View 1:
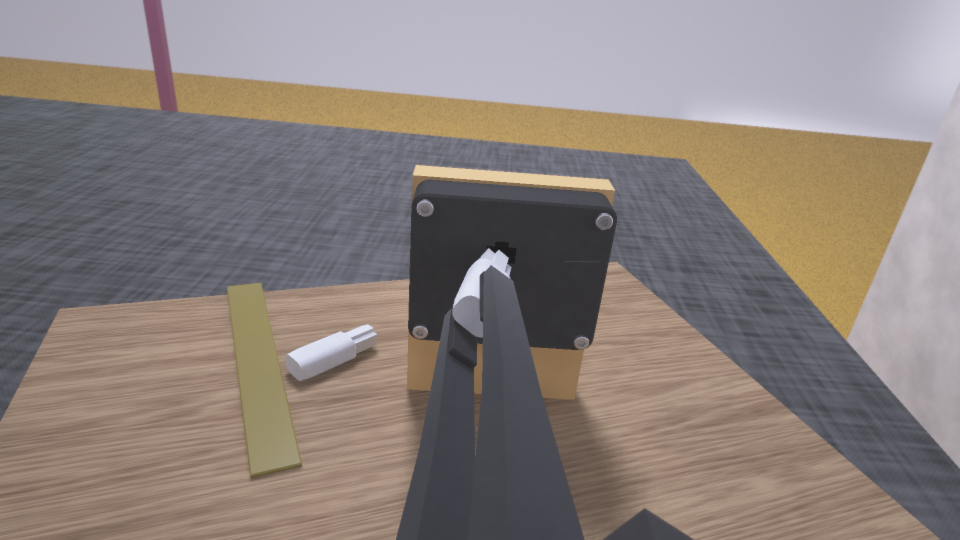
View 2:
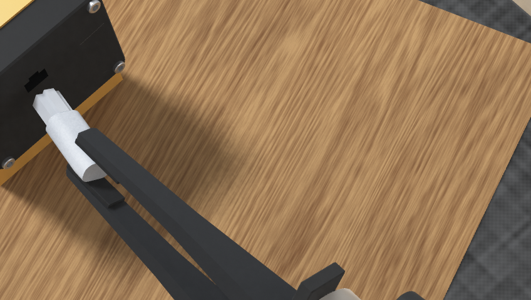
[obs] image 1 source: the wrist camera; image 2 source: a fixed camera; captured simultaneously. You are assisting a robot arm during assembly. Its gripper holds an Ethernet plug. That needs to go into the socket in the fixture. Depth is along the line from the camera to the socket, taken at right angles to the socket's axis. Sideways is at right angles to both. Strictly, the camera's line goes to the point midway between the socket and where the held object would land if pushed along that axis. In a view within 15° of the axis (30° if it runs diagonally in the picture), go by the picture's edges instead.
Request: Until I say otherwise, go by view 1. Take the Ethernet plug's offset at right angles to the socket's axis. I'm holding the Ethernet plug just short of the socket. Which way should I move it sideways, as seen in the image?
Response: Right.

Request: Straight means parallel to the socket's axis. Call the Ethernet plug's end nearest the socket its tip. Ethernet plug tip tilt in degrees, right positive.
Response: 8

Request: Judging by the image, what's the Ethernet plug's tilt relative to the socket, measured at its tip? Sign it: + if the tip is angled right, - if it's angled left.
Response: 8°

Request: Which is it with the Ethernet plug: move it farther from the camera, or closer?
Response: Move it farther from the camera, 1.4 mm.

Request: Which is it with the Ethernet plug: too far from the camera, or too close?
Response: Too close to the camera, 1.4 mm.

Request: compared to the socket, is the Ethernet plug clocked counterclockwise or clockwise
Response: clockwise

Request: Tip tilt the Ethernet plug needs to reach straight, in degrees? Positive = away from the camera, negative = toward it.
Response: -5°

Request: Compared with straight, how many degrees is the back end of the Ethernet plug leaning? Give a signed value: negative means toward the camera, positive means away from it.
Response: -5°
